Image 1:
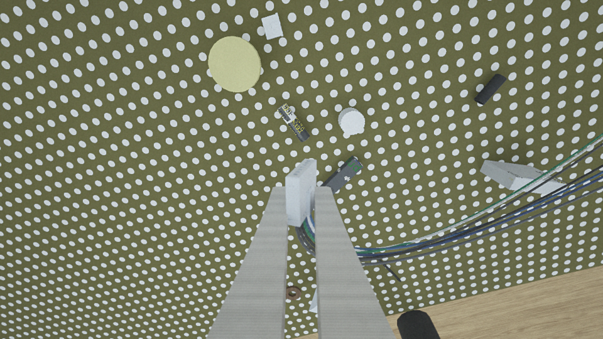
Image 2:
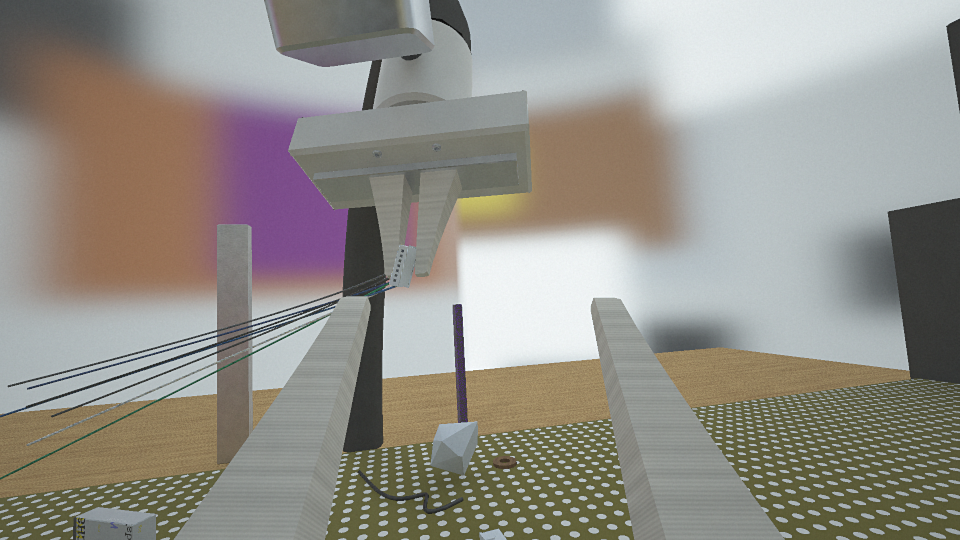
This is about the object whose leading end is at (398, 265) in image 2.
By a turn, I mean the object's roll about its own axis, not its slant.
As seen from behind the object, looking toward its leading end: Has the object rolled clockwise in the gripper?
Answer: No
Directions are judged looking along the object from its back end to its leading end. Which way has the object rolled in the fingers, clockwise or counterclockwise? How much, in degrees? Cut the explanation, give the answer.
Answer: Counterclockwise, 19 degrees
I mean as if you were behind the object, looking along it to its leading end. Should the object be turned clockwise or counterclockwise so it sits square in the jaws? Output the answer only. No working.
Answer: Clockwise
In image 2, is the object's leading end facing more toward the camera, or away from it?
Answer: Toward
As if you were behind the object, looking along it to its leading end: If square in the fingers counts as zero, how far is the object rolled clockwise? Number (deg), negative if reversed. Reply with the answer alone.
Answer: -19
